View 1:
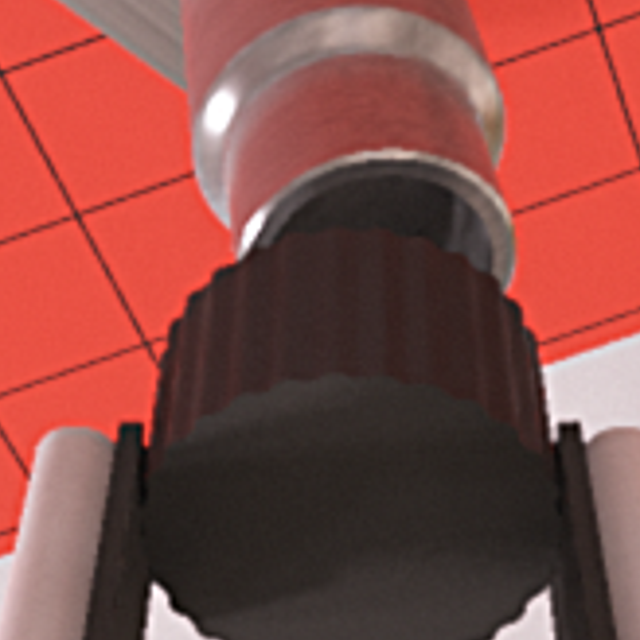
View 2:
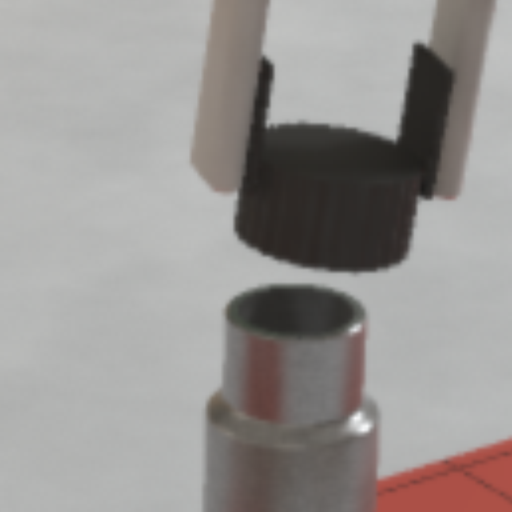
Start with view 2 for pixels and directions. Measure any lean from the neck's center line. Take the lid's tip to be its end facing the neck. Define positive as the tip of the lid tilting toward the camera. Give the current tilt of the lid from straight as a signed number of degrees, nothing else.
2.4
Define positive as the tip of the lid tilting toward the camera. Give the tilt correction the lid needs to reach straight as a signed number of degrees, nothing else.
-2.4
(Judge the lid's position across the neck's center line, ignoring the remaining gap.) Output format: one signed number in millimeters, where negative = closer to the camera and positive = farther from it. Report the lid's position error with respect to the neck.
1
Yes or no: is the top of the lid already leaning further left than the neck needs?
no
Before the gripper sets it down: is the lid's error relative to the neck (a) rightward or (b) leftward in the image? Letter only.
a
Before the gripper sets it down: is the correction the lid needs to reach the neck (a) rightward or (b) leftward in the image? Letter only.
b
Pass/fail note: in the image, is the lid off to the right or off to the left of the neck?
Off to the right
